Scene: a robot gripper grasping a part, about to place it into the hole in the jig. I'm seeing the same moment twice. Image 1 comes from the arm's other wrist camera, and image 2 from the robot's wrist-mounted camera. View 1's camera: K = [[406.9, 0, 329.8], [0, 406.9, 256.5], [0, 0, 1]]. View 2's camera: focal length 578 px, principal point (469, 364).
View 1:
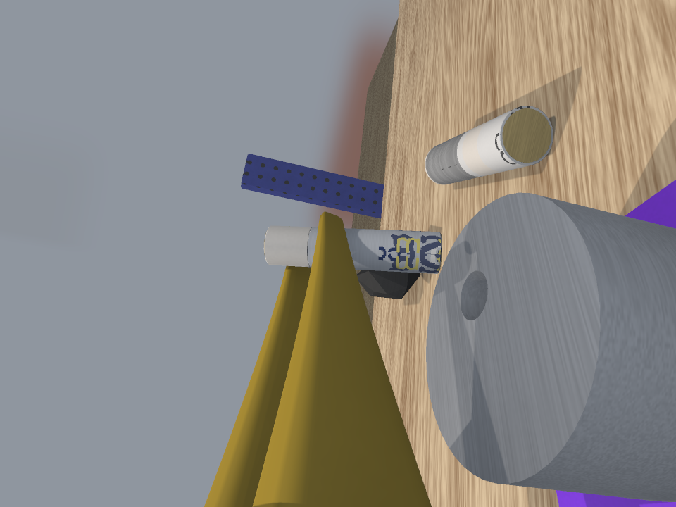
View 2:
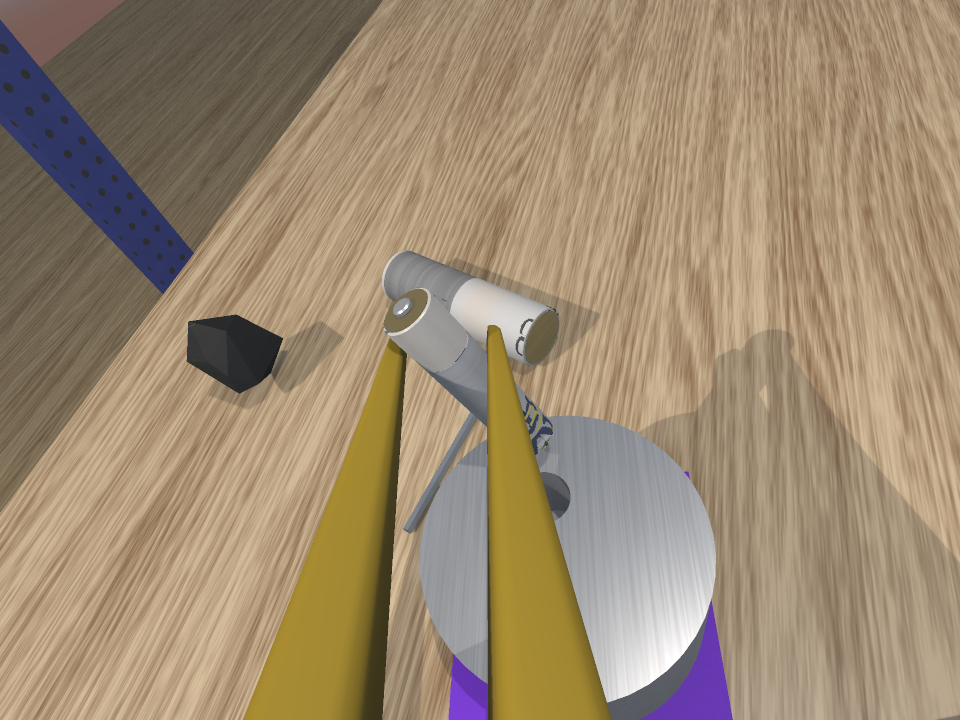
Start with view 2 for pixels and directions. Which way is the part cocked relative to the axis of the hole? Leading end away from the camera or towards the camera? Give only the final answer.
Towards
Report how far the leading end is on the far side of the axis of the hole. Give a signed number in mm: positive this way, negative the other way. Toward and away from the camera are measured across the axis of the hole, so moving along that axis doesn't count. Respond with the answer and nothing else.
+10.7
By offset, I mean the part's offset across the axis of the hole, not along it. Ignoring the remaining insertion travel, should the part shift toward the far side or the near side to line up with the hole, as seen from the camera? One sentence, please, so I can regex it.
It should shift toward the near side.
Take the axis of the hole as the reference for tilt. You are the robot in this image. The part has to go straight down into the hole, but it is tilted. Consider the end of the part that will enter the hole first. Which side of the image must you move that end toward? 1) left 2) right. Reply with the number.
1
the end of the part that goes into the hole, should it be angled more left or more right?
left
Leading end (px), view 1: (439, 252)
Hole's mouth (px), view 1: (473, 295)
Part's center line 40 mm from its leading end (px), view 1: (284, 245)
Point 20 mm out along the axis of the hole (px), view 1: (393, 279)
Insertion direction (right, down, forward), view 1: [0.97, 0.19, 0.16]
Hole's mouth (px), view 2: (542, 497)
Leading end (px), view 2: (532, 436)
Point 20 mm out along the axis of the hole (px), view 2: (526, 452)
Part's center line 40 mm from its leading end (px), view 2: (419, 324)
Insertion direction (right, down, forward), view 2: [0.25, 0.60, 0.76]
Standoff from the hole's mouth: 7.2 mm
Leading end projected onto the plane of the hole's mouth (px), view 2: (538, 452)
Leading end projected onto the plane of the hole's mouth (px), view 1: (466, 258)
